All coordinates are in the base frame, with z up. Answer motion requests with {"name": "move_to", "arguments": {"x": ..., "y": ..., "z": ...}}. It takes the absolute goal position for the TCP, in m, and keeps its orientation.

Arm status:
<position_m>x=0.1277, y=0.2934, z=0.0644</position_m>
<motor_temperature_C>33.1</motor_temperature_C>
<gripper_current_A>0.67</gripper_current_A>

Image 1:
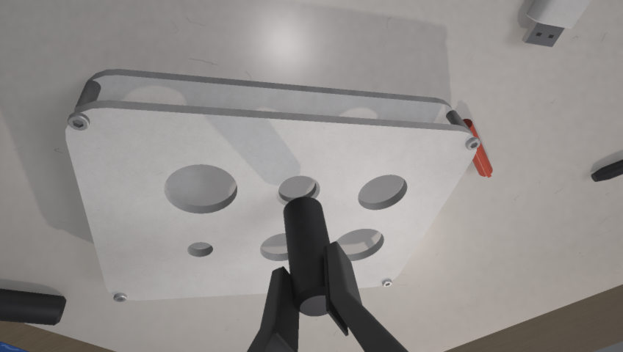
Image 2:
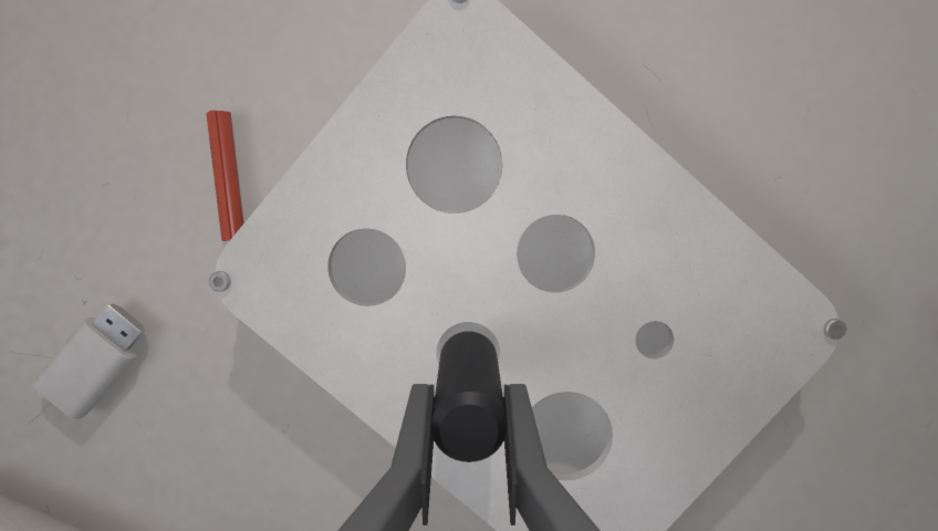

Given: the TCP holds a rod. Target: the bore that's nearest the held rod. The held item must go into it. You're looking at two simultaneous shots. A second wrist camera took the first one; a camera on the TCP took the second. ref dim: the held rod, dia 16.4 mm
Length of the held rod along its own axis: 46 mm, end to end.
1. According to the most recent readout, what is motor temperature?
33.1 C

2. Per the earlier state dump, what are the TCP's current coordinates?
x=0.1277, y=0.2934, z=0.0644
